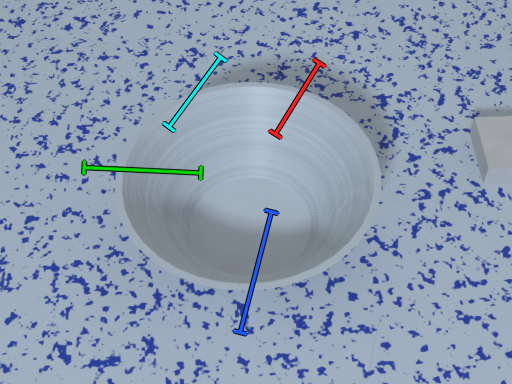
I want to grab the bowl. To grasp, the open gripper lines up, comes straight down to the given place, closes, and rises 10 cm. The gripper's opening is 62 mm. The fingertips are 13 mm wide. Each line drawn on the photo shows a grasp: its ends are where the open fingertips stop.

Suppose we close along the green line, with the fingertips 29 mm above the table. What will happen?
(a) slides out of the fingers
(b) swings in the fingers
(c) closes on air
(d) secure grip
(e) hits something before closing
b
